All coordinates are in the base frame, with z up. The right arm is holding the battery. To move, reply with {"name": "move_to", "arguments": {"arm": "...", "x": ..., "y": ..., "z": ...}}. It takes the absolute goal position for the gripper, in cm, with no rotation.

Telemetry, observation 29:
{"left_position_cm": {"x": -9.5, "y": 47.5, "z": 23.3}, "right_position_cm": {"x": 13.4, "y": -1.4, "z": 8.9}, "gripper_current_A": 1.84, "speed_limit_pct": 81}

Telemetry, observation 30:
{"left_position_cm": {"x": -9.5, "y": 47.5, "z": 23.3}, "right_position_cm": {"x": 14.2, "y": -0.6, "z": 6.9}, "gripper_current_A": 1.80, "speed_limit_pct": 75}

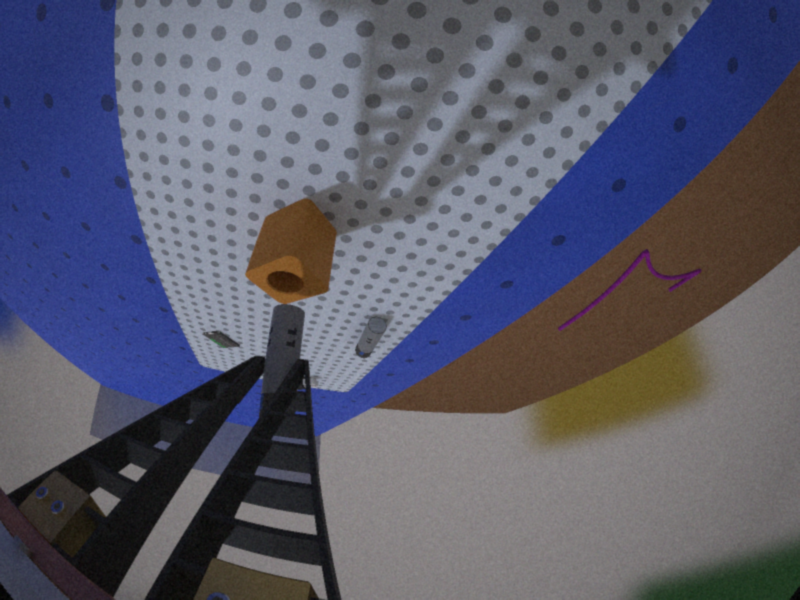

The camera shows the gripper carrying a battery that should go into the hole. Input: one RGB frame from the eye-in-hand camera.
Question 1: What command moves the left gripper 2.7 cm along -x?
{"name": "move_to", "arguments": {"arm": "left", "x": -12.2, "y": 47.5, "z": 23.3}}
